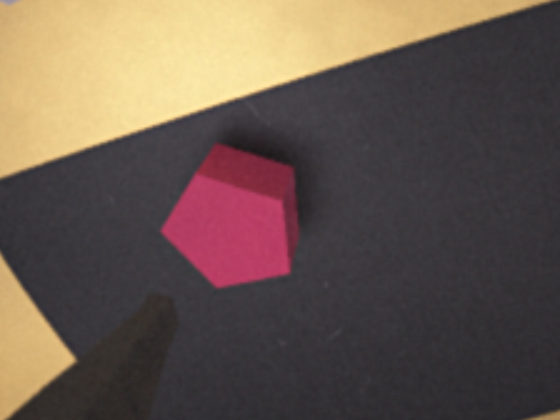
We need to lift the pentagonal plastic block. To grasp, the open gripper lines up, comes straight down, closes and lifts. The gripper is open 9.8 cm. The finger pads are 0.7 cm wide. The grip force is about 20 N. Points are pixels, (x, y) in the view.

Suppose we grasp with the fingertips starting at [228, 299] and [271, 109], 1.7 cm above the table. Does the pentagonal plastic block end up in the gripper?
Yes
